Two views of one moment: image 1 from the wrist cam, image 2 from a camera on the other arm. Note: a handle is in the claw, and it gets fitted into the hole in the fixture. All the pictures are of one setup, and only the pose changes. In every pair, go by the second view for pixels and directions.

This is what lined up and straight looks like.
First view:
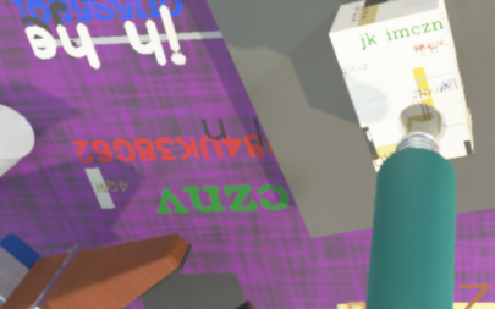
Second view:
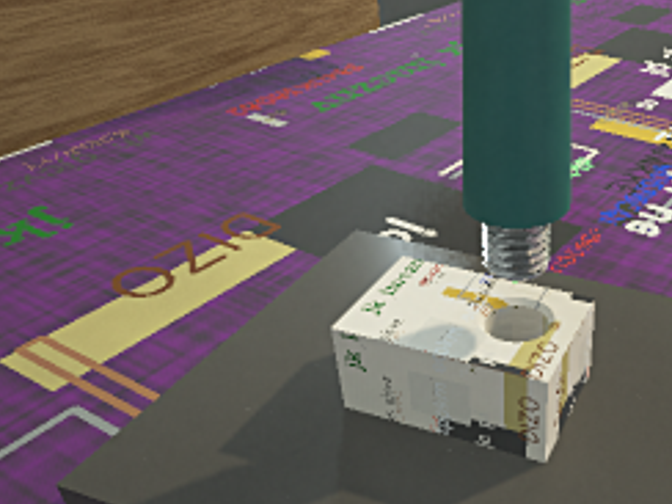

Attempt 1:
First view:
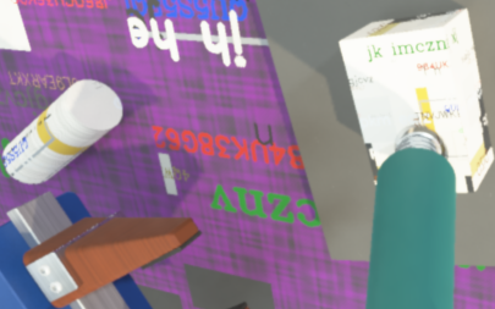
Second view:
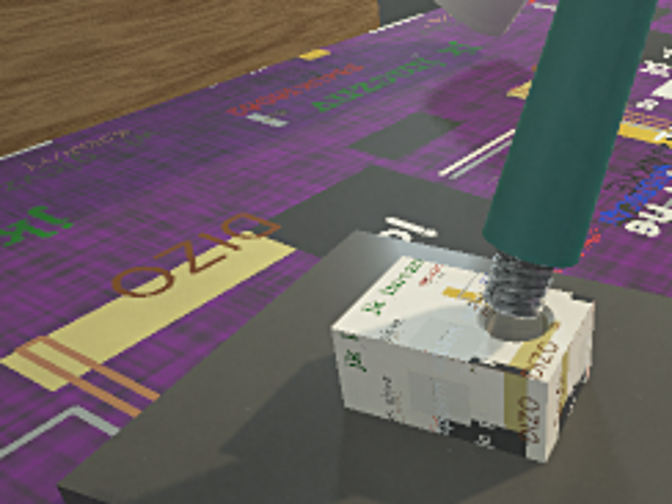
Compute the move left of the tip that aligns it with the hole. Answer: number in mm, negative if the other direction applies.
-1.3

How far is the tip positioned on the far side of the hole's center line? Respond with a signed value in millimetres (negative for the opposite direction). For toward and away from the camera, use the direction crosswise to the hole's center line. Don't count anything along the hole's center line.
1.2
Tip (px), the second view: (511,305)

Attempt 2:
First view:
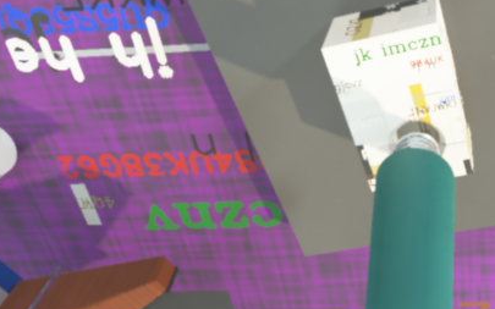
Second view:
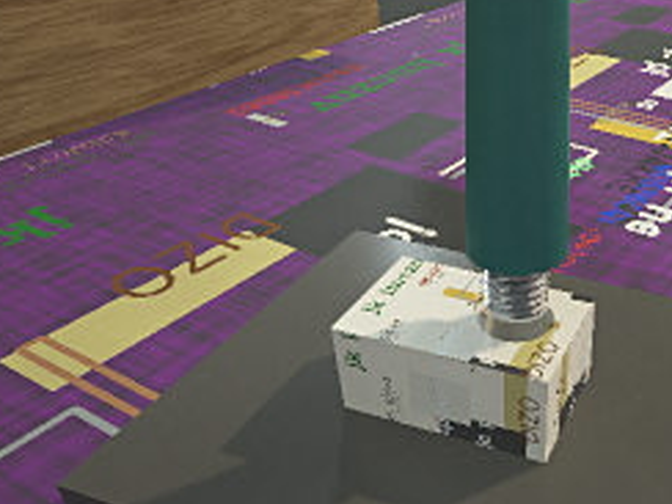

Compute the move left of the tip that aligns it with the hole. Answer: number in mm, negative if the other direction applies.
0.1

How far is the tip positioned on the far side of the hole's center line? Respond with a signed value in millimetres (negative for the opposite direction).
0.0
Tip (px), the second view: (516,305)

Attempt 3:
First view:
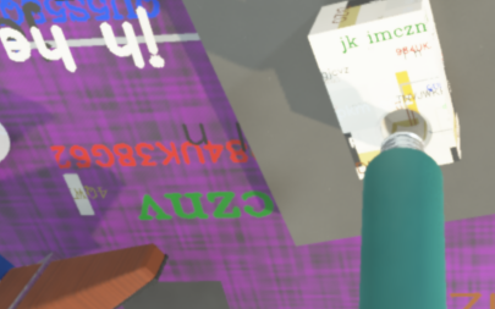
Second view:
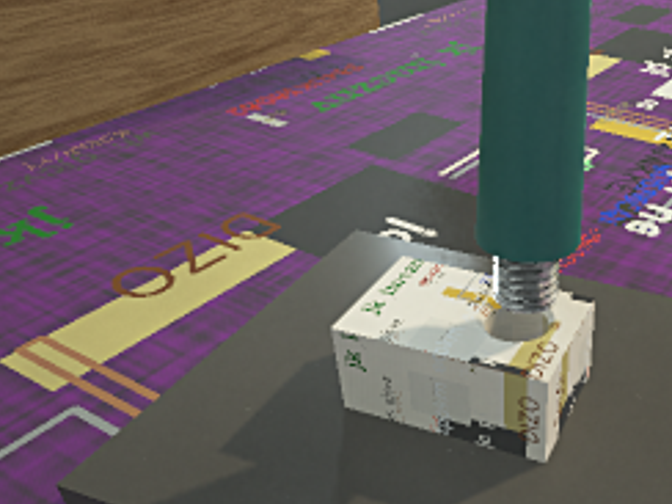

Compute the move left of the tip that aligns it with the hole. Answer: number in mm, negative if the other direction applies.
2.3

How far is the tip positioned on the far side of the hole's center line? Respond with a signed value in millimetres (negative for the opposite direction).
-1.5
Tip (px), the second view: (525,298)

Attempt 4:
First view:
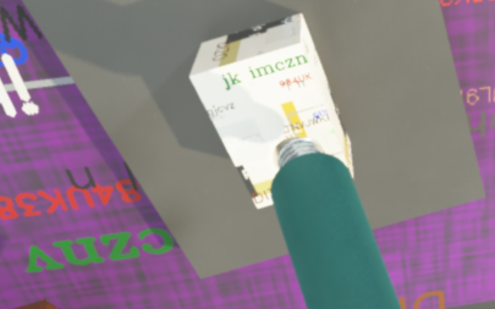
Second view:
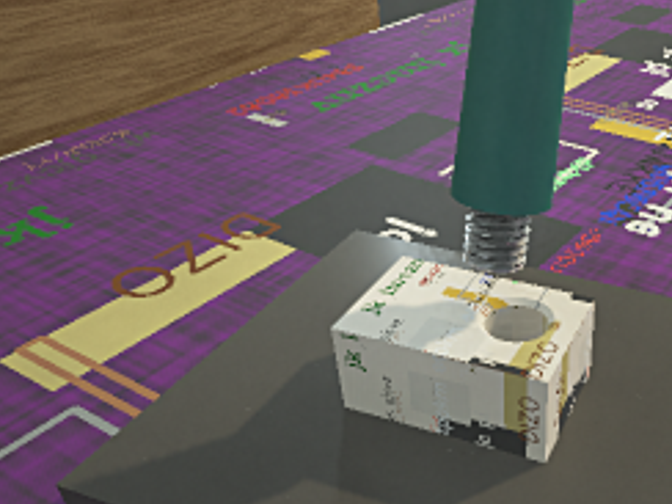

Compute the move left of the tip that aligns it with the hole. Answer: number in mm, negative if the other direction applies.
-5.6

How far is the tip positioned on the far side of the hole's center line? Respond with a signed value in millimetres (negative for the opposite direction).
7.7
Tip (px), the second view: (493,261)
